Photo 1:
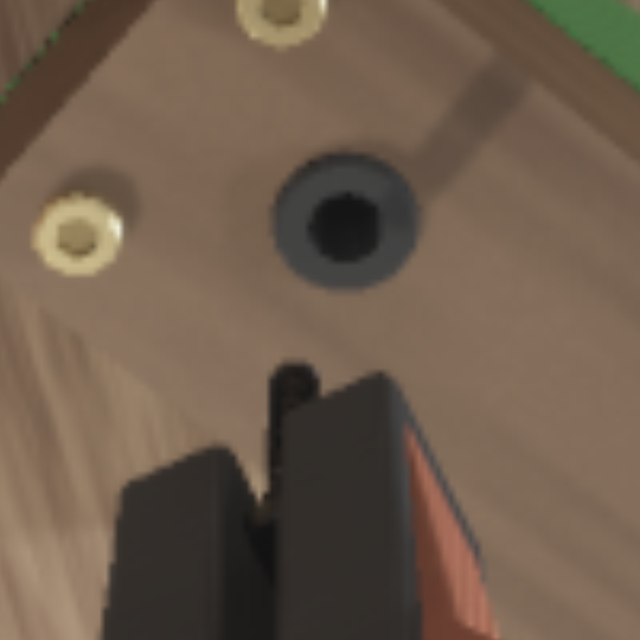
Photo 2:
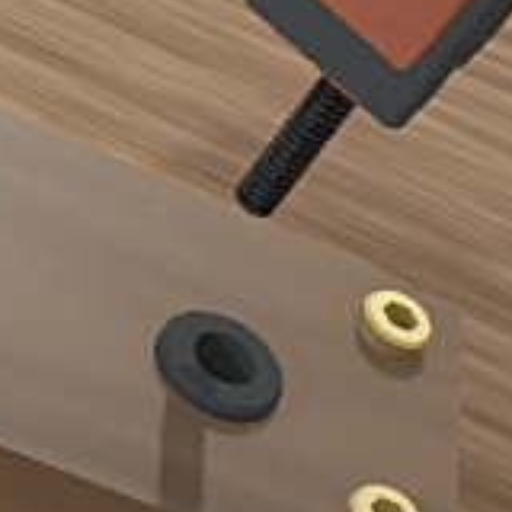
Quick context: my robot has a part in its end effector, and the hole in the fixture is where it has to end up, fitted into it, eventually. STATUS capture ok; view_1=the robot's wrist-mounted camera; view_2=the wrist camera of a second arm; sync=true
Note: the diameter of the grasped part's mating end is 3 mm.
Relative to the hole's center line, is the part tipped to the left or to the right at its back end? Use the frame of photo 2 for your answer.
Right

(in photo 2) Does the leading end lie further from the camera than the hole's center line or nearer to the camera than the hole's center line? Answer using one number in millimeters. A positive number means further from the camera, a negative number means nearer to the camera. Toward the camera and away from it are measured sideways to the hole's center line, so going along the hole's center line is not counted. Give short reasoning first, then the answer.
Photo 2: leading end at (253, 201), hole at (225, 358)
Photo 1: leading end at (295, 382), hole at (346, 228)
Let g be the gap along the axis, d the offset away from photo 2's camera, and s the offset to the right in photo 2
s ≈ -3.9 mm
In photo 2 it looks 9.2 mm out along the axis: 0.78 g + 0.63 d + 0.01 s = 9.2
In photo 1 it looks -3.7 mm across the axis (right is positive): -0.88 d - 0.47 s = -3.7
Solving: g = 6.8 mm, d = 6.3 mm
=> 6.3

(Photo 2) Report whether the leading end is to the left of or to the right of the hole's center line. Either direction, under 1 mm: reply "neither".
Left
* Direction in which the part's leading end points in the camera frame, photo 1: [0.01, -0.28, 0.96]
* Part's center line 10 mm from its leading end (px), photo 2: (333, 97)
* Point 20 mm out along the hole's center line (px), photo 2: (371, 137)
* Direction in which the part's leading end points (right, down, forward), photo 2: [-0.53, 0.55, 0.65]
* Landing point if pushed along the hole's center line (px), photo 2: (207, 273)
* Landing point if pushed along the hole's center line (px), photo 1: (293, 331)
